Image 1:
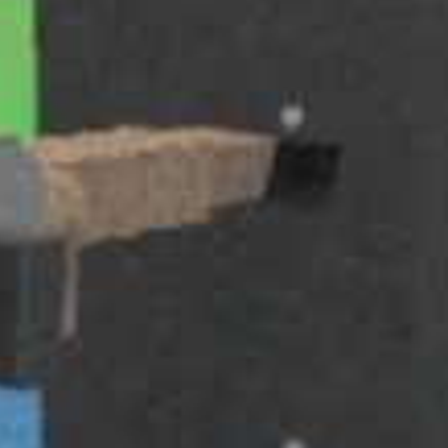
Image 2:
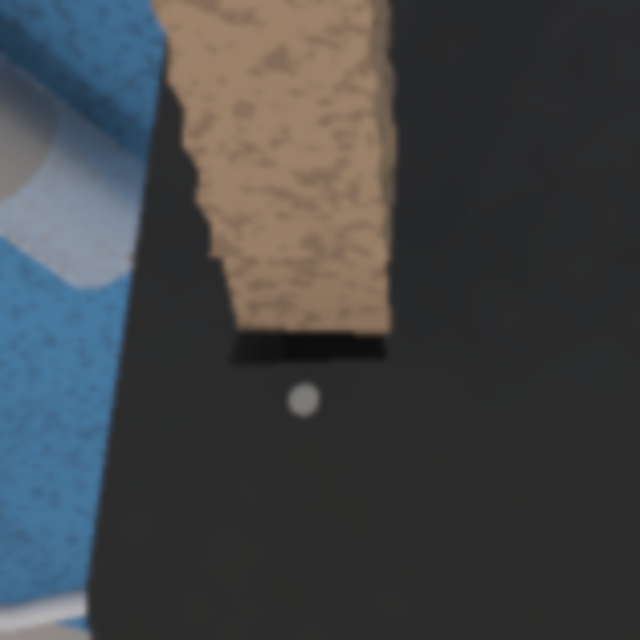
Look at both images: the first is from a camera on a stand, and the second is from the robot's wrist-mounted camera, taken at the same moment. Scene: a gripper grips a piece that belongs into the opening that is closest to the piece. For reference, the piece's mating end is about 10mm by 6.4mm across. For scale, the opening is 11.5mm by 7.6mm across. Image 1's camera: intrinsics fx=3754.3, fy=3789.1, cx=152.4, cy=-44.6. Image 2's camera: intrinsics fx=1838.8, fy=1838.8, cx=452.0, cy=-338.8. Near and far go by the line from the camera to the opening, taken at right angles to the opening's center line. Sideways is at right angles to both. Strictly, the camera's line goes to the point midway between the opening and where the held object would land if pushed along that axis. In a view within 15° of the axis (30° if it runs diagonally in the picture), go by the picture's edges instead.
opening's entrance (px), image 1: (293, 176)
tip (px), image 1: (236, 163)
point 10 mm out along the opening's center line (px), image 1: (253, 194)
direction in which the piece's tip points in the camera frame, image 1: [0.53, -0.03, 0.85]
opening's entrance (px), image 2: (310, 312)
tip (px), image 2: (318, 285)
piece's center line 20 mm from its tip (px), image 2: (299, 150)
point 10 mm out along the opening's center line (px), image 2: (289, 241)
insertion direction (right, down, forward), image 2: [0.09, 0.73, 0.68]
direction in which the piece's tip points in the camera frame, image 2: [0.00, 0.66, 0.75]
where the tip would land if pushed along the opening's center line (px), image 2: (337, 352)
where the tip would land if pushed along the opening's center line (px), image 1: (274, 146)

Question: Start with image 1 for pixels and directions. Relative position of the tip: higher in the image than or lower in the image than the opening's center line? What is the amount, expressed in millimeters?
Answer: higher, 3.8 mm

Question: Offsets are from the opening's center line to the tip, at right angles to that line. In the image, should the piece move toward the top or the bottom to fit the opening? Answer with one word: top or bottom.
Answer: bottom

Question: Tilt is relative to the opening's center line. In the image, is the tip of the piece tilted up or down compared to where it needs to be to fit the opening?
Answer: down

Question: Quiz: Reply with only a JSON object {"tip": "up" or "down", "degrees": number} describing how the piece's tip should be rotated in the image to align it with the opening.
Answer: {"tip": "up", "degrees": 7.6}

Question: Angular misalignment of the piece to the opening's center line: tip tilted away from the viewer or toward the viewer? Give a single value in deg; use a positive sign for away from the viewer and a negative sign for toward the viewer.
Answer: -2.2

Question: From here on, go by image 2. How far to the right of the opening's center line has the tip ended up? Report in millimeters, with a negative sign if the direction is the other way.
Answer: 1.0

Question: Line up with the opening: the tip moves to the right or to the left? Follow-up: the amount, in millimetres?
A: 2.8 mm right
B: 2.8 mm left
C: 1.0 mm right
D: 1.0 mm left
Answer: D
